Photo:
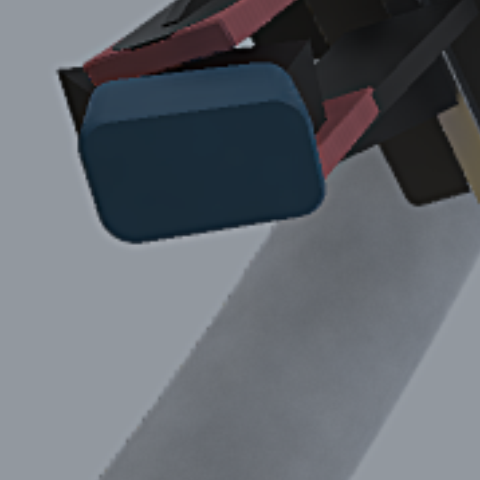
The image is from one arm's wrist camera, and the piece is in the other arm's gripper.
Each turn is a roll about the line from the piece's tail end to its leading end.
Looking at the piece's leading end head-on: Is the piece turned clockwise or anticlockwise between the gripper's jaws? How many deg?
15.7° clockwise
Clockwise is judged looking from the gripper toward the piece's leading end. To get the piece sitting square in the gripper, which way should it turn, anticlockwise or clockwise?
clockwise
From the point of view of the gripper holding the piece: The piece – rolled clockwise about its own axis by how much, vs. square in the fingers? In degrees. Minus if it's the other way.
-15.7
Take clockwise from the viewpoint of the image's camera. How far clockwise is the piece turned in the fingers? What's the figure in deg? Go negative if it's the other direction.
15.7
